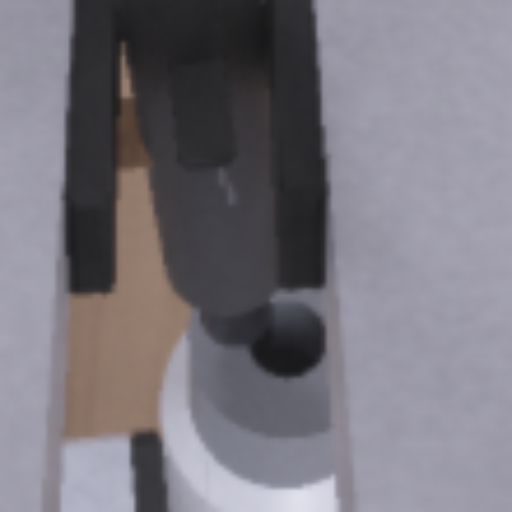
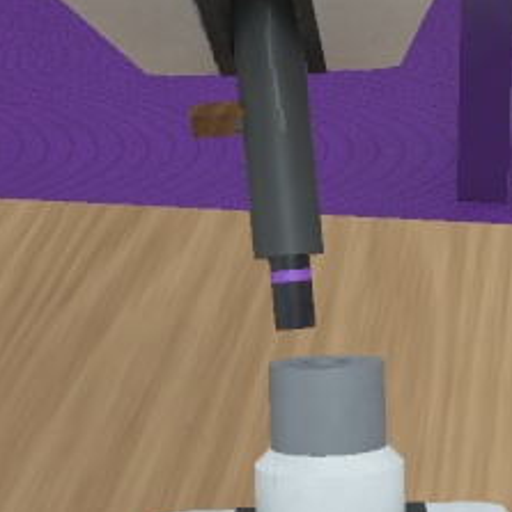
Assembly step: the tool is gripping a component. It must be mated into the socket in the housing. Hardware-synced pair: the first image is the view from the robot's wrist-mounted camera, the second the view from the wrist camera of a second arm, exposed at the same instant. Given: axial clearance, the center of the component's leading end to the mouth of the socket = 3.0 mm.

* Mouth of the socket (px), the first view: [287, 338]
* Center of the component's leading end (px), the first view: [236, 314]
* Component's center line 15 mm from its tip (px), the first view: [215, 174]
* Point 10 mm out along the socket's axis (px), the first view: [291, 261]
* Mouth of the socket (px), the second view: [326, 361]
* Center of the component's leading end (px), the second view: [295, 329]
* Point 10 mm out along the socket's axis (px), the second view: [323, 252]
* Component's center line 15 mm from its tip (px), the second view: [280, 166]
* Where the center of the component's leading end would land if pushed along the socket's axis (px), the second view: [296, 362]
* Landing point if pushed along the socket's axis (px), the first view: [236, 337]
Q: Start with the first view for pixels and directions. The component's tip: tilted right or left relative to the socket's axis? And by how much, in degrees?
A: 4 deg right
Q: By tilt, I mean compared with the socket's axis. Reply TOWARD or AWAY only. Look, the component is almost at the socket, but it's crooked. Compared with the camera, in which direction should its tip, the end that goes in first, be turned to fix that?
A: AWAY
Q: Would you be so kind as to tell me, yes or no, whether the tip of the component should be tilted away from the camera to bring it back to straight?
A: Yes
